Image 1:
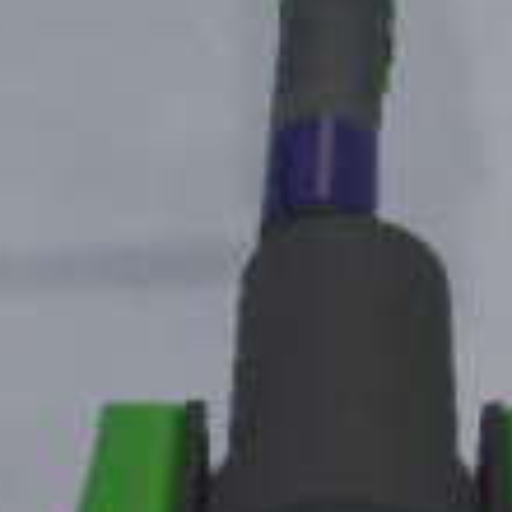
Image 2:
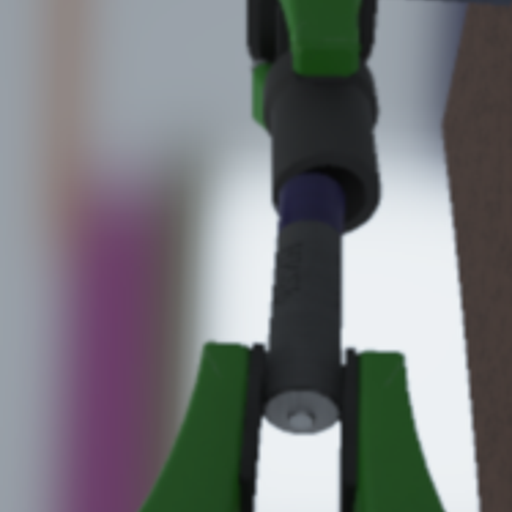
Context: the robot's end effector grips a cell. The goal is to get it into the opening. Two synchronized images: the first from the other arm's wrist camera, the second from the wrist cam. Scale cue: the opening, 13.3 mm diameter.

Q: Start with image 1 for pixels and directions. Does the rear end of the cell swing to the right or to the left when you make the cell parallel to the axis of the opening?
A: Left

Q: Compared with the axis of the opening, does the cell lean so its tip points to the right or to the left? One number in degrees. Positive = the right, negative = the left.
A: -2

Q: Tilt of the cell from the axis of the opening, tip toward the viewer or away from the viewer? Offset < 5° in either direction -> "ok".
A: ok

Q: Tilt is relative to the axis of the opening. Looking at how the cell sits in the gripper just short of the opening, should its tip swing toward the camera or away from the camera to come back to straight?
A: Its tip should swing 4° toward the camera.

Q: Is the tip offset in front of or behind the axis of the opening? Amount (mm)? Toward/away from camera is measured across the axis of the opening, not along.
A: In front, 3 mm

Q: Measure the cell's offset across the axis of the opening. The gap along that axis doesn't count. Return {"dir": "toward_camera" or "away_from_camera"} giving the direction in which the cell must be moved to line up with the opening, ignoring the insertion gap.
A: {"dir": "away_from_camera"}

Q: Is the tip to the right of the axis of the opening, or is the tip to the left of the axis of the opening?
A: Left

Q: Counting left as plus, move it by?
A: -2 mm
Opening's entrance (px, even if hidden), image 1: (344, 293)
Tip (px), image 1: (317, 245)
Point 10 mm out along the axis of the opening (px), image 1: (345, 219)
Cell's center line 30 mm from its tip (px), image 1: (331, 38)
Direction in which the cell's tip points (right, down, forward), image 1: [-0.04, 0.73, -0.69]
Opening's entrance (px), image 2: (326, 197)
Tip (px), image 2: (311, 197)
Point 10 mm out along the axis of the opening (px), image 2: (329, 236)
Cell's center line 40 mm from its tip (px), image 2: (302, 390)
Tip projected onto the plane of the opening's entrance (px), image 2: (311, 185)
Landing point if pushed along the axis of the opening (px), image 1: (316, 270)
